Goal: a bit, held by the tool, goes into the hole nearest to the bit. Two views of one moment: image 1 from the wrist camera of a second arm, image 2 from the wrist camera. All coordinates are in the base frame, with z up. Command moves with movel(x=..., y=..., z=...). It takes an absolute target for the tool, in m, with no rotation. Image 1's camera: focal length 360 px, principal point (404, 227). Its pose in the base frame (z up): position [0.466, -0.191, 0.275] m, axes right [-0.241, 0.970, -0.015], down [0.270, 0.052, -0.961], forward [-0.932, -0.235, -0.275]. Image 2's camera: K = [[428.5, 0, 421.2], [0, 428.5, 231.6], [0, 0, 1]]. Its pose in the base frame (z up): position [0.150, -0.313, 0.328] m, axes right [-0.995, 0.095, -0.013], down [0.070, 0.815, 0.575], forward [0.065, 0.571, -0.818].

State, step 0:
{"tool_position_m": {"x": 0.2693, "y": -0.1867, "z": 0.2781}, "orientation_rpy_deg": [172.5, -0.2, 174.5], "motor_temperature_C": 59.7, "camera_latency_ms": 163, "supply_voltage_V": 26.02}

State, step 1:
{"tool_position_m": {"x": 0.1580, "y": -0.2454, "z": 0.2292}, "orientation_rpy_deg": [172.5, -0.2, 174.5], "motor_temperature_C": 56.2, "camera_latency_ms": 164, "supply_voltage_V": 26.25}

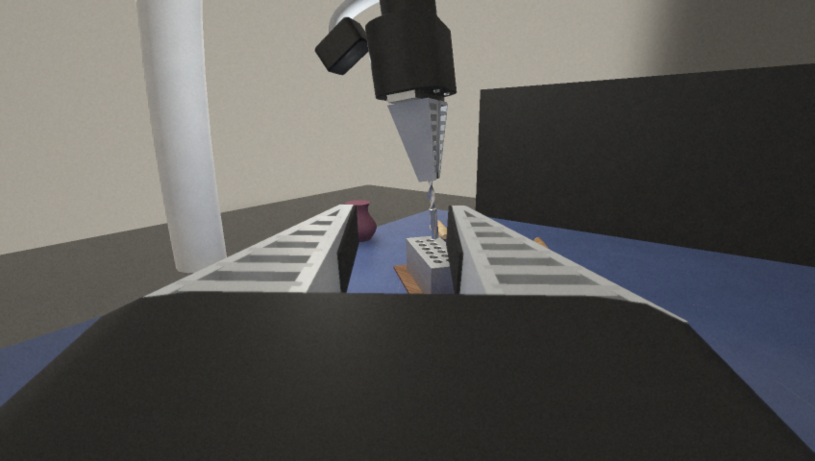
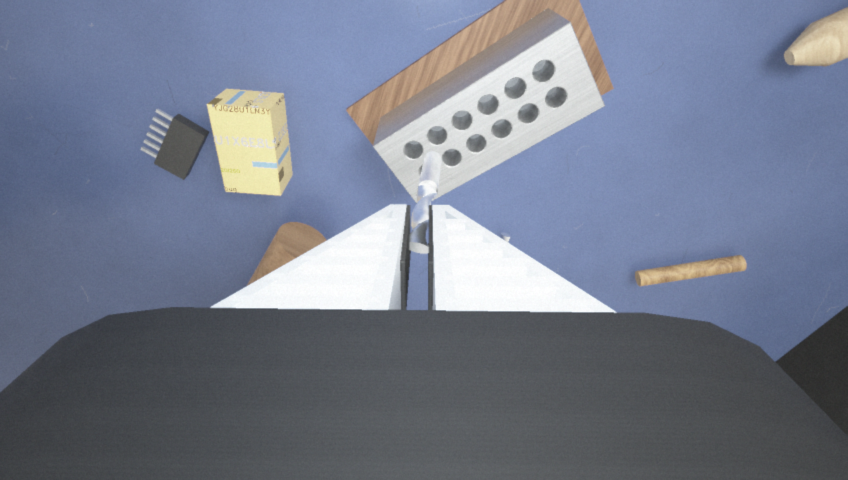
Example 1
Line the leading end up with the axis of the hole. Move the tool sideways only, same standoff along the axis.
movel(x=0.1558, y=-0.2469, z=0.2292)
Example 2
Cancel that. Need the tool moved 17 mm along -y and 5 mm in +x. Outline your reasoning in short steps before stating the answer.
Now at {"x": 0.1580, "y": -0.2454, "z": 0.2292}
Move by {"x": 0.0050, "y": -0.0170, "z": 0.0000}
x: 0.1580 + 0.0050 = 0.1630
y: -0.2454 - 0.0170 = -0.2624
z: 0.2292 + 0.0000 = 0.2292
Answer: movel(x=0.1630, y=-0.2624, z=0.2292)
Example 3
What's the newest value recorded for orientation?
[172.5, -0.2, 174.5]
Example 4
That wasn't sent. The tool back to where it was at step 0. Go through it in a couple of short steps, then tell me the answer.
Now at {"x": 0.1580, "y": -0.2454, "z": 0.2292}
Move by {"x": 0.1113, "y": 0.0587, "z": 0.0489}
x: 0.1580 + 0.1113 = 0.2693
y: -0.2454 + 0.0587 = -0.1867
z: 0.2292 + 0.0489 = 0.2781
Answer: movel(x=0.2693, y=-0.1867, z=0.2781)
